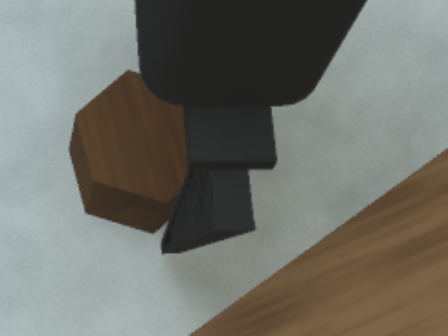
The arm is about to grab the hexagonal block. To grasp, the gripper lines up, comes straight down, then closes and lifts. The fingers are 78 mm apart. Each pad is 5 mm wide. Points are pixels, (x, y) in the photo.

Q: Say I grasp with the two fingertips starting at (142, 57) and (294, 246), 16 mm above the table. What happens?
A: It slips out as the fingers close.
